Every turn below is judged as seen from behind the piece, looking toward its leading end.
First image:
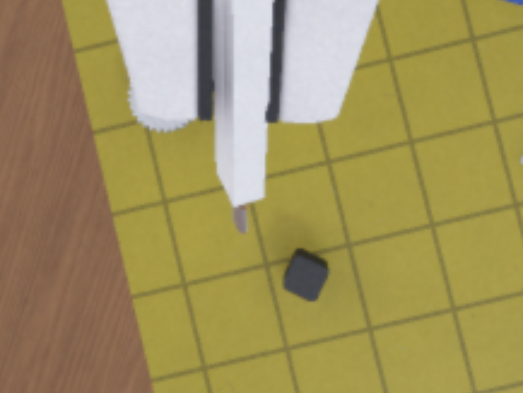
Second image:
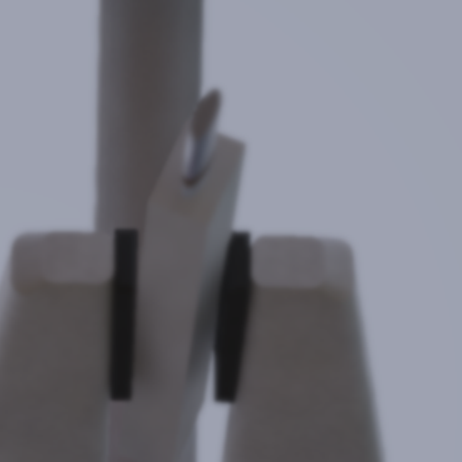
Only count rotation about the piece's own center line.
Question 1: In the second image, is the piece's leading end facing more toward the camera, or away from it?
toward

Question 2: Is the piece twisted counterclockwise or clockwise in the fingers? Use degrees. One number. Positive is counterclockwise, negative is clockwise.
22
